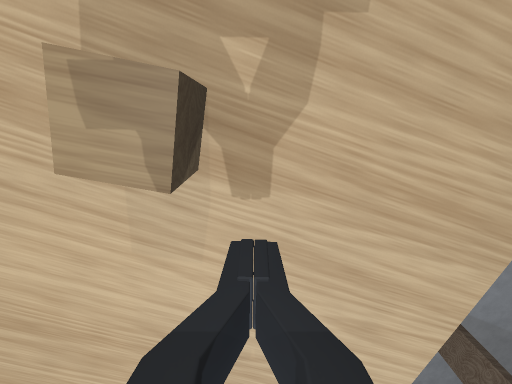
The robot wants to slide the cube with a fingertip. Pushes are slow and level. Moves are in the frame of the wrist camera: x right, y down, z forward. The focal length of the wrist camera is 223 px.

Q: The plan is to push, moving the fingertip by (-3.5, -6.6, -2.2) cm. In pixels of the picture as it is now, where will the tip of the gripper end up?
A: (153, 94)

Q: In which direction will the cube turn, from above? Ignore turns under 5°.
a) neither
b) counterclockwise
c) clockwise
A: b

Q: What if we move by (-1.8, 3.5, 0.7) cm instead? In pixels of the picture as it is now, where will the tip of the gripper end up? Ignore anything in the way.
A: (215, 331)

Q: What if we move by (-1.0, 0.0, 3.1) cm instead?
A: (237, 246)
